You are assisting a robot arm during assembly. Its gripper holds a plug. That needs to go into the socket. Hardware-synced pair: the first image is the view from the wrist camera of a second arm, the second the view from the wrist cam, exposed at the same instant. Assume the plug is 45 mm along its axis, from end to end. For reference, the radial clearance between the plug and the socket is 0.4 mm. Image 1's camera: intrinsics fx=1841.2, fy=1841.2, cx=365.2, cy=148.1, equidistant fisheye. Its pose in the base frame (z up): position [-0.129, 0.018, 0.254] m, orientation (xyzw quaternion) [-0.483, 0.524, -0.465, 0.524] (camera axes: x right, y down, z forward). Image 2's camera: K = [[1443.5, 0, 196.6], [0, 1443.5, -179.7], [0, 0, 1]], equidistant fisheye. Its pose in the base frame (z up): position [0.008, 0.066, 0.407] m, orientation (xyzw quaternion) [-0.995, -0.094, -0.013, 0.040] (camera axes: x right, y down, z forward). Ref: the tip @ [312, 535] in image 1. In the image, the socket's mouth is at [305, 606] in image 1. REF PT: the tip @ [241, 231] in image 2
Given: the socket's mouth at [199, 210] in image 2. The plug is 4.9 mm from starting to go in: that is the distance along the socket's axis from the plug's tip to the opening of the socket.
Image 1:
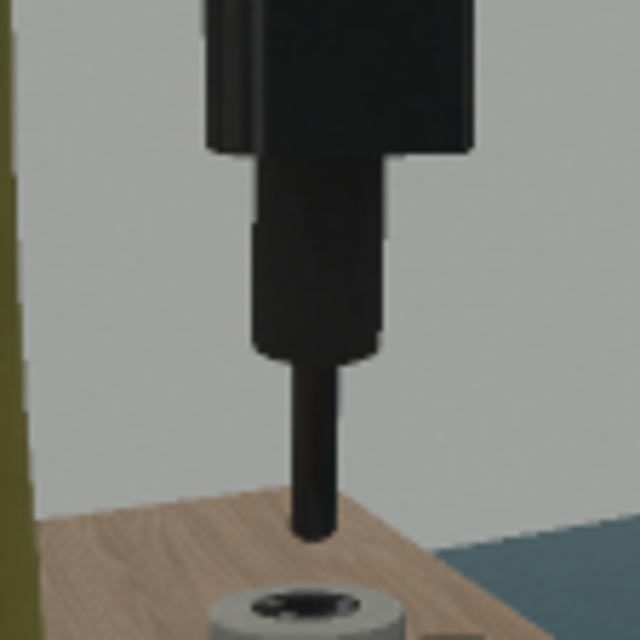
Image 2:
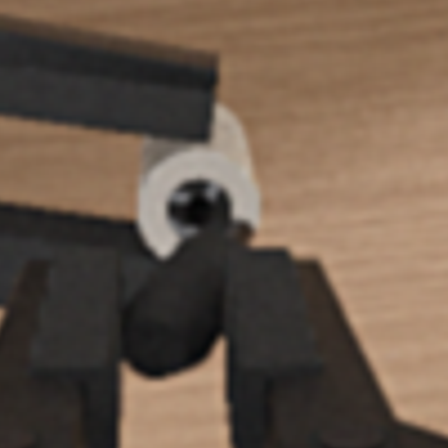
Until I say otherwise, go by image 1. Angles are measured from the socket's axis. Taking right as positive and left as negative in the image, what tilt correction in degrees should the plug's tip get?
2°
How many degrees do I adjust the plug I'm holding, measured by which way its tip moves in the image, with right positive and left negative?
2°
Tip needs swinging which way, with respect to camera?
Toward the camera.
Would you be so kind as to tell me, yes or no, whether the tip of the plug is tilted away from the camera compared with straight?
Yes
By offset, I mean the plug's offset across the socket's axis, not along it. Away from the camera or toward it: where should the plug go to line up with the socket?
Toward it
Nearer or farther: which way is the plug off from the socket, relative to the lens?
Farther
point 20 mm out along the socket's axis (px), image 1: [300, 372]
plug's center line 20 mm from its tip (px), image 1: [316, 320]
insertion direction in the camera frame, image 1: [0.02, 1.00, 0.01]
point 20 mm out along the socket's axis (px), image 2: [203, 255]
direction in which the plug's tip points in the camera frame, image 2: [0.23, -0.01, 0.97]
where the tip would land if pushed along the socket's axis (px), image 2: [239, 220]
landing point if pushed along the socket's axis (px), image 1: [313, 589]
